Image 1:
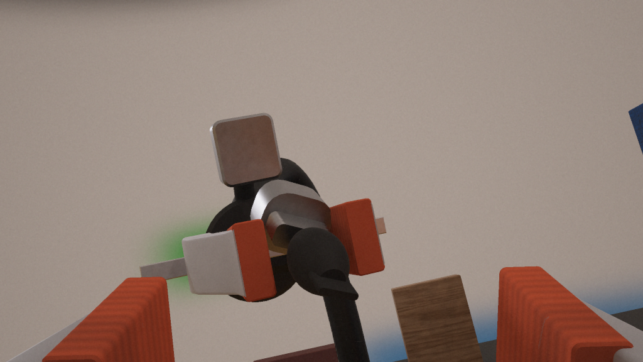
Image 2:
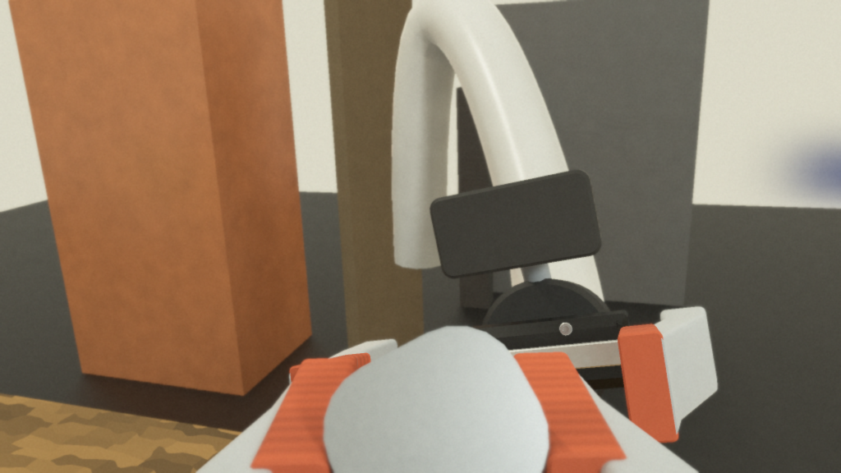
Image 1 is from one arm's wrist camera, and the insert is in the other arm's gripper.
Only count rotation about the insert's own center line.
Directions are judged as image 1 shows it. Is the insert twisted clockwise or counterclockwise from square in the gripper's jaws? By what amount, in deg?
clockwise, 26 deg
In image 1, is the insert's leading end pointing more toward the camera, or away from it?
toward
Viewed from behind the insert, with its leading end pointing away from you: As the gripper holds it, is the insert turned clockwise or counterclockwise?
counterclockwise
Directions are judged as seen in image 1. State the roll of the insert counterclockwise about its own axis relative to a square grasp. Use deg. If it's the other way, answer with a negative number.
-26
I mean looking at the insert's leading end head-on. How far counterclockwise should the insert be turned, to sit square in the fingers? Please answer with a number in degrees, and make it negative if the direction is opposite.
26
